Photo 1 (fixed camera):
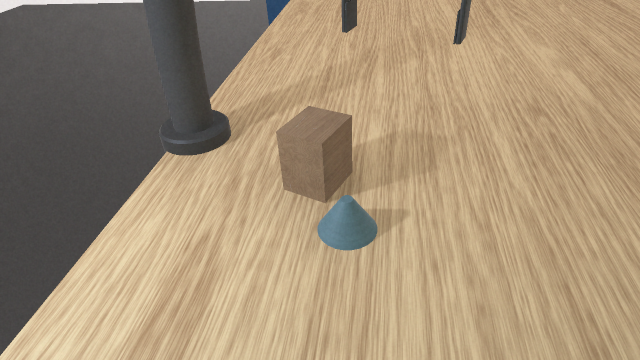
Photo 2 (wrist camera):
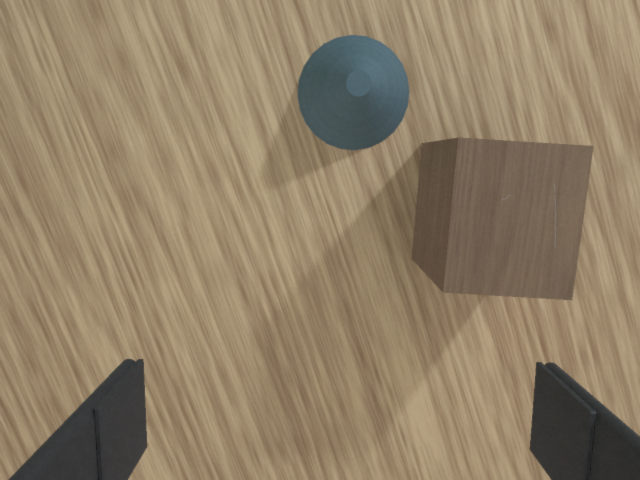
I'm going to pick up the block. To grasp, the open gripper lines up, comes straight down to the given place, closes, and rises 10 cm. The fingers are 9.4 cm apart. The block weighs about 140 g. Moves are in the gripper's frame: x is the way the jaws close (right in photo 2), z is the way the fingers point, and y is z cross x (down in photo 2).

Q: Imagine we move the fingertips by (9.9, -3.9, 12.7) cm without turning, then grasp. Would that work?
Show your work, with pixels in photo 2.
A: Open fingertips: (439, 203) and (637, 205)
Their height above the table: 2.9 cm
Way in: a finger hits the block at (460, 240).
Answer: No.
